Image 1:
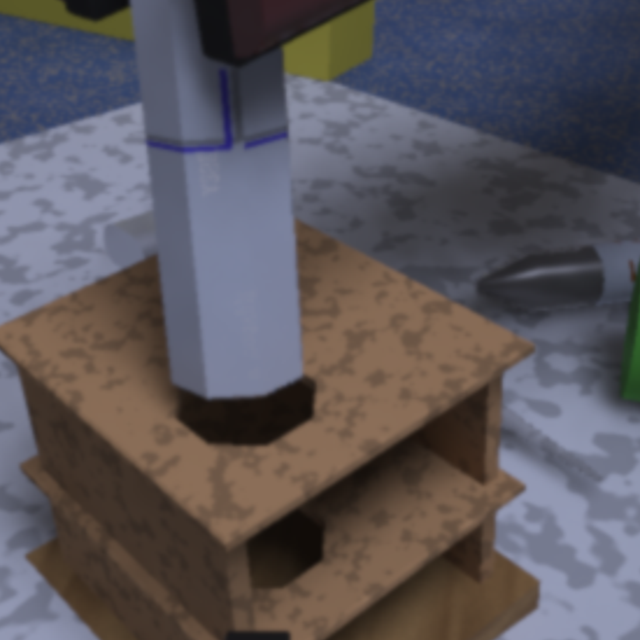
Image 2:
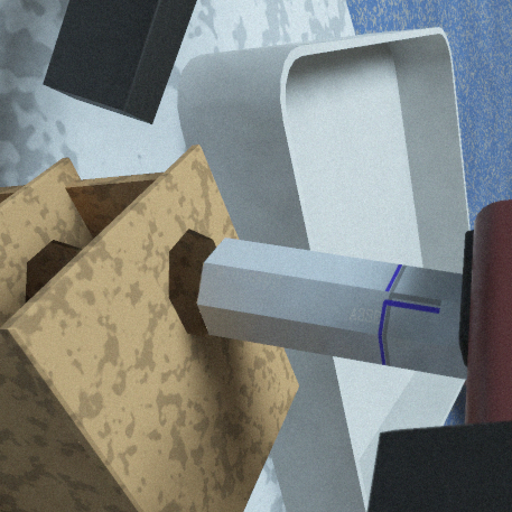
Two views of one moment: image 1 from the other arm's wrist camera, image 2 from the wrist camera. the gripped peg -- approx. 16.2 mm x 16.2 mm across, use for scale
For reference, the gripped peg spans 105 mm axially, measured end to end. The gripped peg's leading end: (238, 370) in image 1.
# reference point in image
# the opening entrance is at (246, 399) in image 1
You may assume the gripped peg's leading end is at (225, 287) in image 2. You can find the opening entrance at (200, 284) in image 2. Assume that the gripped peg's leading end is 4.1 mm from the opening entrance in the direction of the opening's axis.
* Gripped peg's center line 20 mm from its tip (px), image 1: (225, 218)
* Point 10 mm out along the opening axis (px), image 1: (239, 335)
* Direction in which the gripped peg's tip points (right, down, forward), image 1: [0.06, 0.93, 0.35]
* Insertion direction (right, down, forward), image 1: [0.06, 0.84, 0.54]
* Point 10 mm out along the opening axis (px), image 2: (256, 280)
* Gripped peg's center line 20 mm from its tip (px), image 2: (337, 305)
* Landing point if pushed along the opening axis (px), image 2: (203, 289)
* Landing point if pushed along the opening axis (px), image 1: (241, 396)
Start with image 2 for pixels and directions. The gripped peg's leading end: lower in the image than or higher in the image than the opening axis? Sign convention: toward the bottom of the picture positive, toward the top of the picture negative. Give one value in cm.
0.08
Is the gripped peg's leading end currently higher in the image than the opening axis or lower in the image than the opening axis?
Lower
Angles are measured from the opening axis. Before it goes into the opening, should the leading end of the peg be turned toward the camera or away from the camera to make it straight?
toward
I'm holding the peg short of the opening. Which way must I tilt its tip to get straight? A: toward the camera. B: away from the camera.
A
